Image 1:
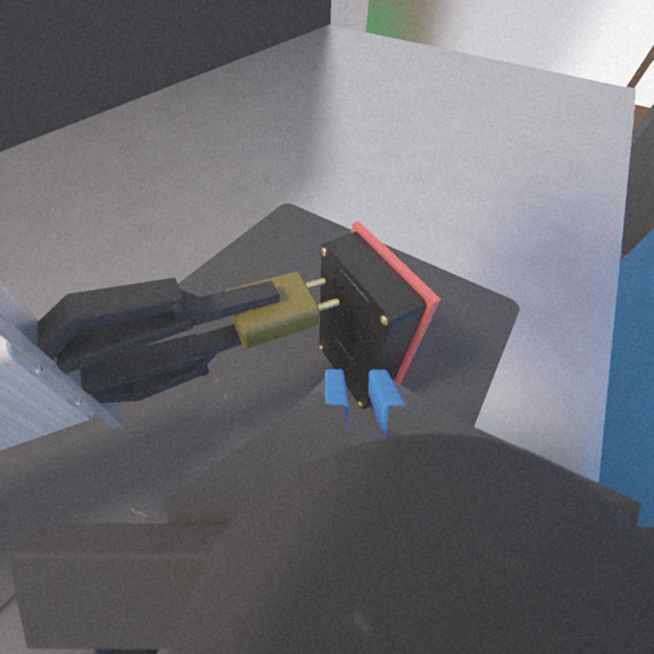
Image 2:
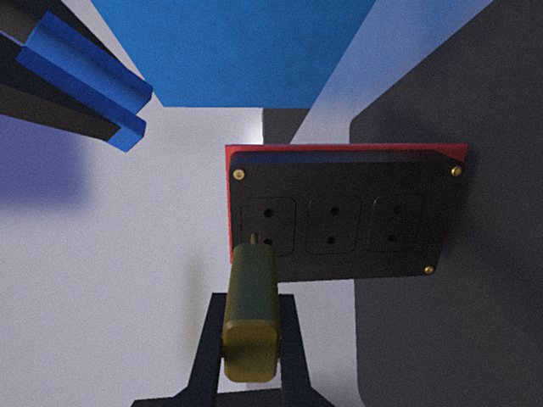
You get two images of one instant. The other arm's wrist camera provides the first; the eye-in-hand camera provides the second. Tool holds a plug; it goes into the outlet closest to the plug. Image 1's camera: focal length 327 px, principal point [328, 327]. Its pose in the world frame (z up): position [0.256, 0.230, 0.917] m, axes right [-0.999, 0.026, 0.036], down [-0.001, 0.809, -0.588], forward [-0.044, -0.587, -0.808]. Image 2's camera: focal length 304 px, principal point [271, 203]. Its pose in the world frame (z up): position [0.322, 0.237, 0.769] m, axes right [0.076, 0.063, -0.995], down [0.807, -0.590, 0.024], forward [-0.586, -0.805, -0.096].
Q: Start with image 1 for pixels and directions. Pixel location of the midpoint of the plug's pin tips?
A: [331, 291]
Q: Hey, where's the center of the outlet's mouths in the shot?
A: [351, 299]
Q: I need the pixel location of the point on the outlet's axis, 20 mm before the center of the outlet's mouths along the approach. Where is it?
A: [325, 311]
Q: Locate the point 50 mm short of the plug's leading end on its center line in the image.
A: [255, 313]
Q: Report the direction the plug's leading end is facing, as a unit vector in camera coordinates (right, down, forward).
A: [0.89, -0.30, 0.35]
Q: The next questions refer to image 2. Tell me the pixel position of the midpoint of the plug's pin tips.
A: [254, 250]
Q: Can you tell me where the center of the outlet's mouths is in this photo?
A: [268, 228]
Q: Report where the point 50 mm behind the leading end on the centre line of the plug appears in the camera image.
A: [252, 327]
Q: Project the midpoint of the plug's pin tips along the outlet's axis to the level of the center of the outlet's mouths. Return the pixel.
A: [253, 239]
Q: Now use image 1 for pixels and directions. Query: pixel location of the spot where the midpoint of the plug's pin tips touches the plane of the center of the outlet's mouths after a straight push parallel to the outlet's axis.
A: [346, 284]
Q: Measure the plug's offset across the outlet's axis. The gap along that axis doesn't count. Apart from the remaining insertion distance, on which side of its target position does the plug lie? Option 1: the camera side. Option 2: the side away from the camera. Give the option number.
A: 1
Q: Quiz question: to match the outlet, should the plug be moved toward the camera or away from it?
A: Away from it
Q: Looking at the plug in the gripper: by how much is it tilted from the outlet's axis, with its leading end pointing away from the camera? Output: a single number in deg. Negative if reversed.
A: 1
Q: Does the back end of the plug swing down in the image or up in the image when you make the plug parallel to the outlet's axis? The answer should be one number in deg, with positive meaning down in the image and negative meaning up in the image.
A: 6
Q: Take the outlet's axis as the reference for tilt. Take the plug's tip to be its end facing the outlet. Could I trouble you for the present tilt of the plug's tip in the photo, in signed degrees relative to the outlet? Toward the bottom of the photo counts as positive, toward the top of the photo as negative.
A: +6°
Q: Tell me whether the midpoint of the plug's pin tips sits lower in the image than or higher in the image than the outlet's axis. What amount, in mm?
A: higher, 10.3 mm
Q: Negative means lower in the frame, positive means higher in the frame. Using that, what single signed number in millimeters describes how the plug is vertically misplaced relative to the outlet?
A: +10.3 mm
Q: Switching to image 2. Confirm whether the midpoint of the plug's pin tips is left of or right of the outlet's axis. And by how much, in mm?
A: left, 9.1 mm
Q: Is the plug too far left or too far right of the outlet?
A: left
